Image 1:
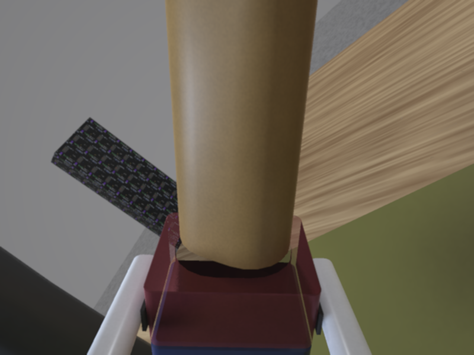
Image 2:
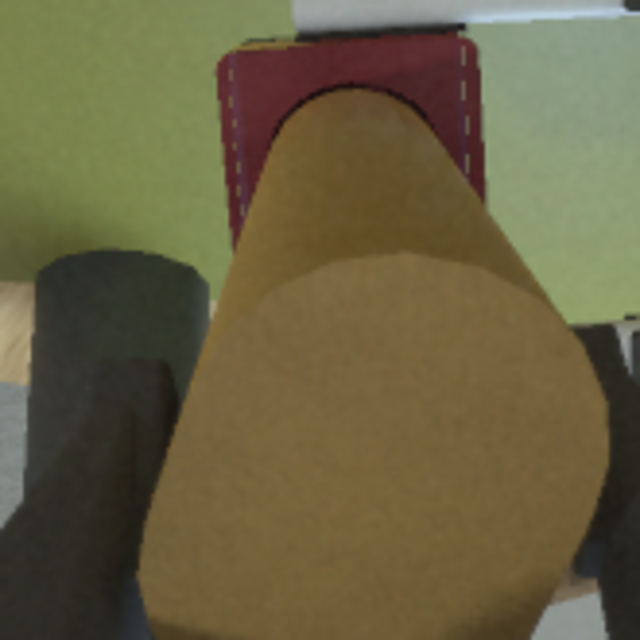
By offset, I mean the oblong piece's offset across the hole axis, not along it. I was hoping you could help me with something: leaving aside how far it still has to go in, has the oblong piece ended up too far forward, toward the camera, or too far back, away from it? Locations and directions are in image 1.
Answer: back

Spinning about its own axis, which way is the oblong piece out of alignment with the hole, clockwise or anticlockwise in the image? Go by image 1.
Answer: It's out clockwise.

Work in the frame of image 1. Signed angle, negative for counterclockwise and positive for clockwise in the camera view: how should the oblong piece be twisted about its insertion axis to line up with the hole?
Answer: -25°

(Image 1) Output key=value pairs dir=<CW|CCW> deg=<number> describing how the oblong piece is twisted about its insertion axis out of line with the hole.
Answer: dir=CW deg=25

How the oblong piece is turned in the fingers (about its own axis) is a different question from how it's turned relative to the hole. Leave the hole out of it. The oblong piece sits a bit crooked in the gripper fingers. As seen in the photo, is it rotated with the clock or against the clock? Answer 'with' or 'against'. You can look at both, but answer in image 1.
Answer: with

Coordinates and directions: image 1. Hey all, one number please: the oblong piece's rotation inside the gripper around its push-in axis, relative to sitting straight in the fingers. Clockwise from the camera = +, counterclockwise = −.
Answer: 25°
